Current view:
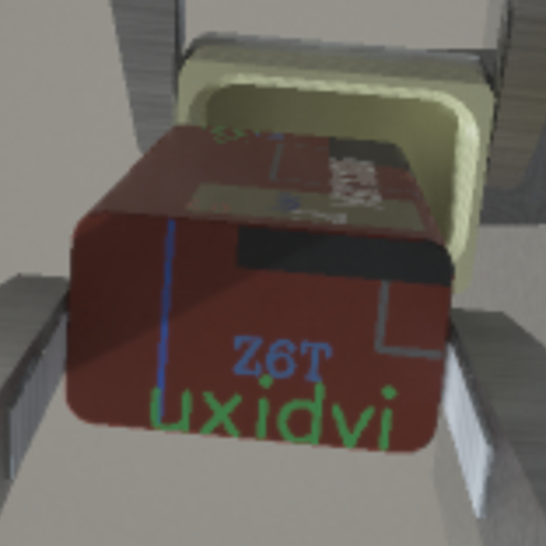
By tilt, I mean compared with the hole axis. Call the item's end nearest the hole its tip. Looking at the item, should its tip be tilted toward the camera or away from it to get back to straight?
toward

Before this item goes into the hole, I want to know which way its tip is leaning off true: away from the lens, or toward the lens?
Away from the lens

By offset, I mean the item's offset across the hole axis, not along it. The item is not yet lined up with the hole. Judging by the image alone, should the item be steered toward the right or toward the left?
Toward the right

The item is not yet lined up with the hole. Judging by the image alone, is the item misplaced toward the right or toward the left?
Toward the left

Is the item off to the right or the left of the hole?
It's off to the left.
